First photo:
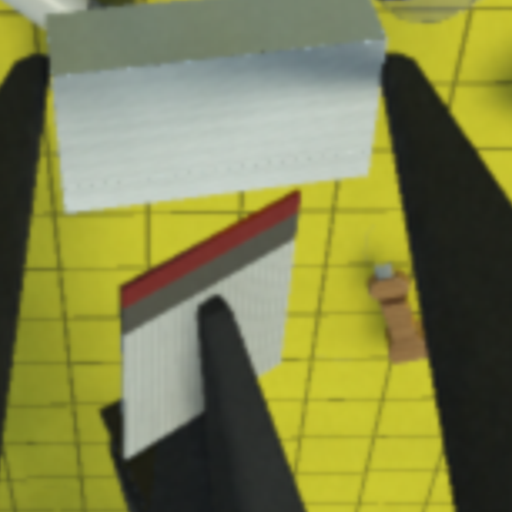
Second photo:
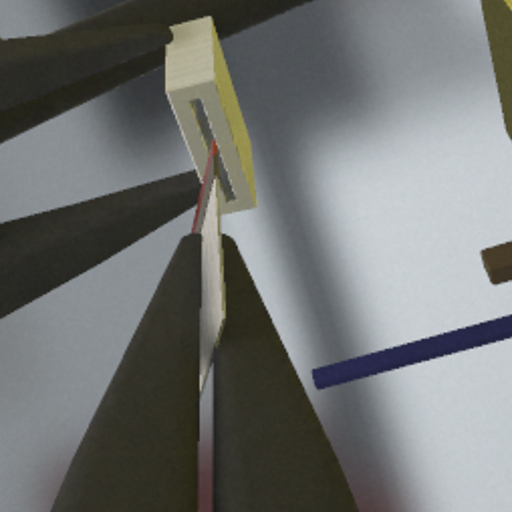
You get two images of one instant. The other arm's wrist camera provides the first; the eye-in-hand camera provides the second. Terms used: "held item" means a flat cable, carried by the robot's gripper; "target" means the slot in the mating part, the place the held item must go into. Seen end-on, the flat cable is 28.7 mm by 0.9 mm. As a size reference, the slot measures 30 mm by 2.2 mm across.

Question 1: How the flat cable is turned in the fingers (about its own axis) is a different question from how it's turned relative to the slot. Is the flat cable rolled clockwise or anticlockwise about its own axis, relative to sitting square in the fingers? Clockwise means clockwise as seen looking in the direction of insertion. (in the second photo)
clockwise

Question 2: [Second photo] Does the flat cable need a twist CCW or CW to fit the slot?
It needs a 25° twist CCW.

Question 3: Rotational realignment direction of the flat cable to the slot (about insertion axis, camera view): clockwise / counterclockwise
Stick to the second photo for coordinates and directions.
counterclockwise

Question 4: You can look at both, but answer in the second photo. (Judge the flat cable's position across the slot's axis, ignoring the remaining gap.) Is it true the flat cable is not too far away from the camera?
No
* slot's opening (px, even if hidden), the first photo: (211, 164)
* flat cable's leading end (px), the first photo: (213, 237)
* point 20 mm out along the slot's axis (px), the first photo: (209, 260)
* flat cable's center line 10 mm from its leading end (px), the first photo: (211, 283)
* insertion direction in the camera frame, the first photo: [0.00, -0.76, -0.65]
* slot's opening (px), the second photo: (214, 154)
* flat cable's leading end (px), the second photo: (202, 192)
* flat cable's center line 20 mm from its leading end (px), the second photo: (204, 267)
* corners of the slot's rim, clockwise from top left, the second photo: (189, 101), (200, 99), (236, 200), (227, 202)
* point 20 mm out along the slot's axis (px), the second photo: (217, 220)
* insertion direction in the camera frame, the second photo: [-0.02, -0.69, 0.73]
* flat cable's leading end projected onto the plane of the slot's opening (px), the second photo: (201, 157)
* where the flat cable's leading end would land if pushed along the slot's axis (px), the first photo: (214, 182)
